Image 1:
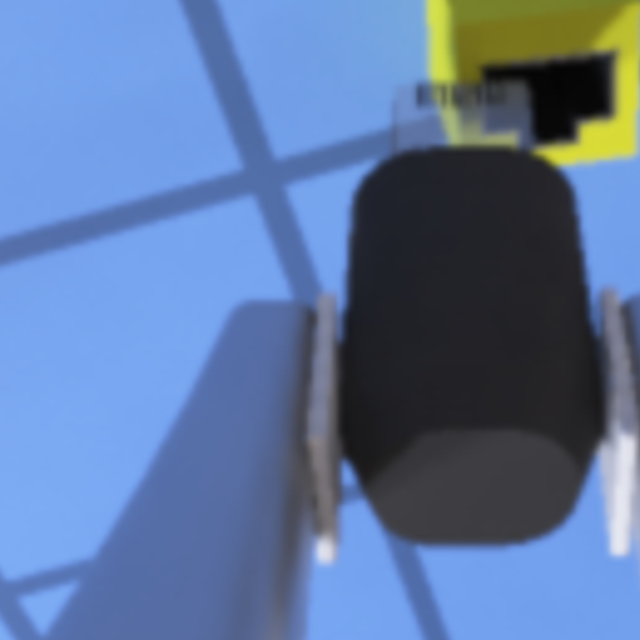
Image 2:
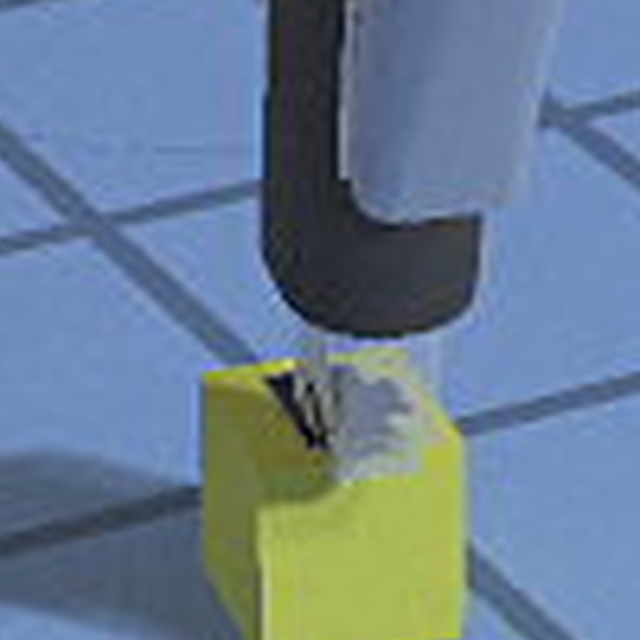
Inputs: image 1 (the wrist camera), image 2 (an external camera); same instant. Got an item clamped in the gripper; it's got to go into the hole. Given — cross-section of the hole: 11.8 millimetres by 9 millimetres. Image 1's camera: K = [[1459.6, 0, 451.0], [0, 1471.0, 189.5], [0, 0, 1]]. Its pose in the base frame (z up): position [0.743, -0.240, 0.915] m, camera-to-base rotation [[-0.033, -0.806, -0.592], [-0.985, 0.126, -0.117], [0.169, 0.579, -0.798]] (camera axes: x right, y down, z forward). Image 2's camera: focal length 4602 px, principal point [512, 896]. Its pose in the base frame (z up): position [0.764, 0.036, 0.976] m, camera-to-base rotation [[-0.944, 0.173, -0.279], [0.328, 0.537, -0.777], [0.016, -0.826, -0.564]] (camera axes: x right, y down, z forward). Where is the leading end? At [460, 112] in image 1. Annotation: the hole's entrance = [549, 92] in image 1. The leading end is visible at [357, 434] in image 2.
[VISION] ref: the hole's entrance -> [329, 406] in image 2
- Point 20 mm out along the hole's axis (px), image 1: [605, 225]
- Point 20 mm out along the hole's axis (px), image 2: [327, 170]
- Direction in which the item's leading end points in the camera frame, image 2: [-0.07, 0.73, 0.68]
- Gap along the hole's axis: 2.1 mm
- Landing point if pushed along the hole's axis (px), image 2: [357, 458]
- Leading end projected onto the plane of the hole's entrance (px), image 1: [456, 100]
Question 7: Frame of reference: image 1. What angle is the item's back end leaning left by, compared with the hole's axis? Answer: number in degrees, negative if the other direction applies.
9
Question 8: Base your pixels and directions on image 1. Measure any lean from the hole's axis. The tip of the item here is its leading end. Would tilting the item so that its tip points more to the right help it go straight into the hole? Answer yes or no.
no
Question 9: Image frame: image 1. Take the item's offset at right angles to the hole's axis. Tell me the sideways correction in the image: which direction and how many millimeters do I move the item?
Right, 8.1 mm
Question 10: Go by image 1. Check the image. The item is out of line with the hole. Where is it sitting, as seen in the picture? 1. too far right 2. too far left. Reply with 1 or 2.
2
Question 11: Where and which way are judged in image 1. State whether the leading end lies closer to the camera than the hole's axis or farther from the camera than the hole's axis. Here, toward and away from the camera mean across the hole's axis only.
Closer
